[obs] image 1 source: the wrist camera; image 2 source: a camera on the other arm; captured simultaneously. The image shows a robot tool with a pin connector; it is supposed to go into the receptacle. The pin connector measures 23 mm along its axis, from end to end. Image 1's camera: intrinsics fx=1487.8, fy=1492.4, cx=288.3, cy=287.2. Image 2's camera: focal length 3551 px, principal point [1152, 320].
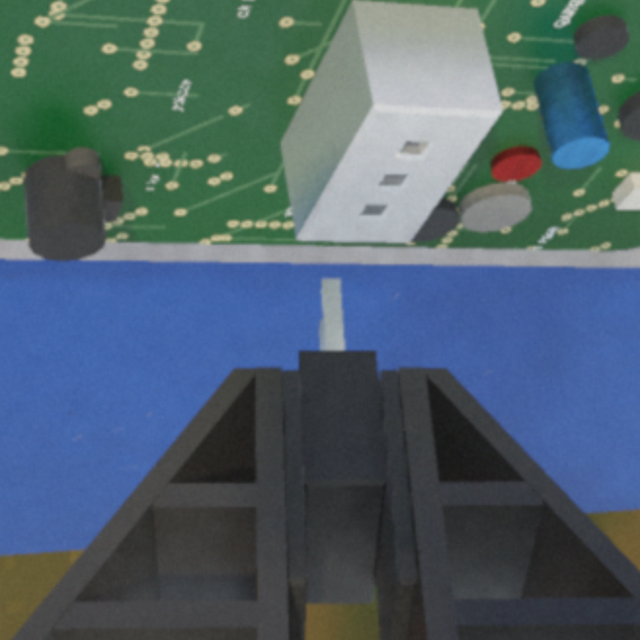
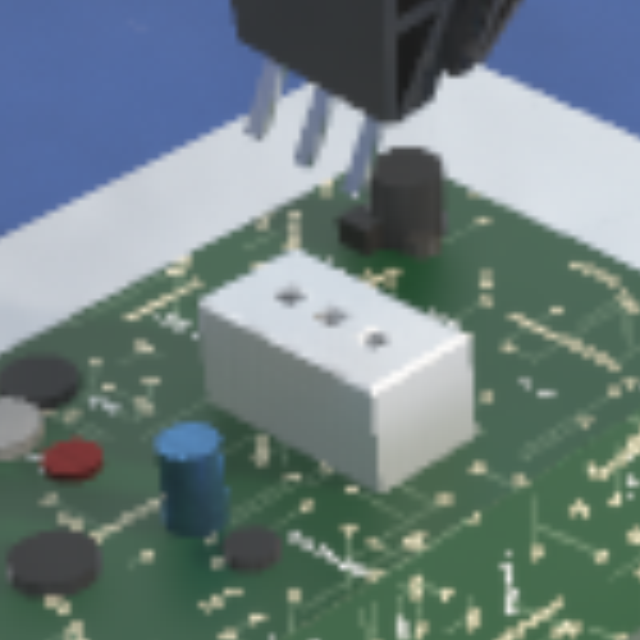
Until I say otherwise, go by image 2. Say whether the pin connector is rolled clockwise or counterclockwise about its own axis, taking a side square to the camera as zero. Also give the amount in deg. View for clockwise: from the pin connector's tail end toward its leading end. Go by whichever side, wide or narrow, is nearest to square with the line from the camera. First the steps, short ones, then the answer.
Across its leading end, its midline runs from [248, 129] to [360, 195]
Square to the camera, that would run from [238, 141] to [370, 182]
So it's rolled about 24° clockwise
Final answer: clockwise, 24°
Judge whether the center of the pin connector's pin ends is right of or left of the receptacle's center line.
left
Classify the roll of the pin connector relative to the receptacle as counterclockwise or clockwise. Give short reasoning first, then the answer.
Across its leading end, its midline runs from [248, 129] to [360, 195]
Matched to the receptacle, that would run from [259, 124] to [350, 200]
So it's rolled about 14° counterclockwise
Final answer: counterclockwise
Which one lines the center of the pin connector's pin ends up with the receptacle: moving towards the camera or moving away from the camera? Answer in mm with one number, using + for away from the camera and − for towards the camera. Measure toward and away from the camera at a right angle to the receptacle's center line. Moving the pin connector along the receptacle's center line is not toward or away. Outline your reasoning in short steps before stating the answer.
Image 2: leading end at [304, 162], receptacle at [332, 315]
Image 1: leading end at [328, 326], receptacle at [394, 182]
Let g be the gap along the axis, d the offset away from image 2's camera, and s the offset to the right in image 2
s ≈ -1.2 mm
In image 2 it looks 13.5 mm out along the axis: 0.84 g + 0.55 d = 13.5
In image 1 it looks -8.1 mm across the axis (right is positive): -0.92 d - 0.4 s = -8.1
Solving: g = 10.0 mm, d = 9.3 mm
Final answer: -9.3
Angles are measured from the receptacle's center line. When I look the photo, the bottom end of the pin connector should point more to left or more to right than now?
right
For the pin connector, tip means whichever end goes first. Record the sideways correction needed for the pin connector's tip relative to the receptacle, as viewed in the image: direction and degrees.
Right, 18°
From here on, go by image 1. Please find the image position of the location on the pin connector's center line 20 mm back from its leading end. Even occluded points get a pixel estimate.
[338, 515]
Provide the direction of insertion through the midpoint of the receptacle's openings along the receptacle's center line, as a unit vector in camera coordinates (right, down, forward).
[-0.14, -0.88, 0.45]
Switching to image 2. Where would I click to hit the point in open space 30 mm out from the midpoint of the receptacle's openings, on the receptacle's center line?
[306, 9]
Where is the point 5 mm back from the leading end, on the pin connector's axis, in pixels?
[319, 115]
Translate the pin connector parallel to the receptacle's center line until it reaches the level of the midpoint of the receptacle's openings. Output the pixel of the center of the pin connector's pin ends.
[313, 258]
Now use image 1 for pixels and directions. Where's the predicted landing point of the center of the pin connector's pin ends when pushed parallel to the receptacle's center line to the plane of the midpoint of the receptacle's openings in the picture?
[311, 227]
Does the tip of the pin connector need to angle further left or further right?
Further left
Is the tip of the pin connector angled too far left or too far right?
Too far right
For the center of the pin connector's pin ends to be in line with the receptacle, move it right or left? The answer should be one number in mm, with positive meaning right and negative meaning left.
8.0
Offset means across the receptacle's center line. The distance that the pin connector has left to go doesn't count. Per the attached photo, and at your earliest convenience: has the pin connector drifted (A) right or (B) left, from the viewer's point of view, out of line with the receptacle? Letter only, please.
B
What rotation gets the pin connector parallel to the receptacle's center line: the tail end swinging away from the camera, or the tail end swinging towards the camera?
away
